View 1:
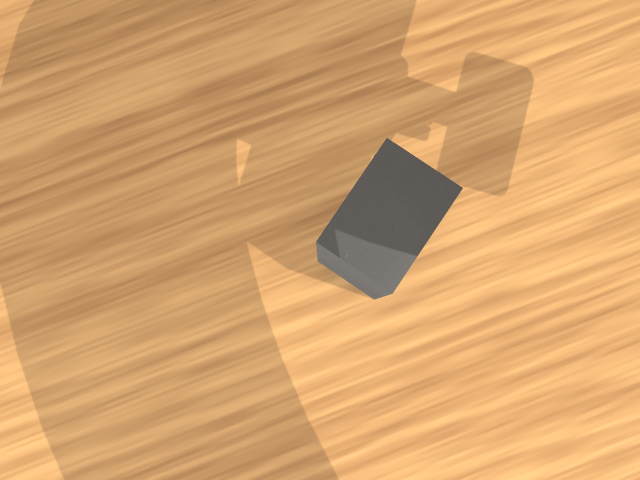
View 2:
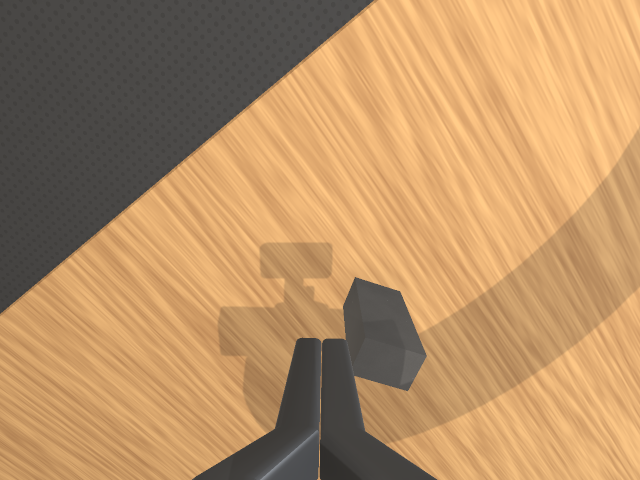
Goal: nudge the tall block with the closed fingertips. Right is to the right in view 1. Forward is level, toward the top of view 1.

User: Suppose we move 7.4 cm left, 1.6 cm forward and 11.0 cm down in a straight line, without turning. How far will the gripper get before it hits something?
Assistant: All the way
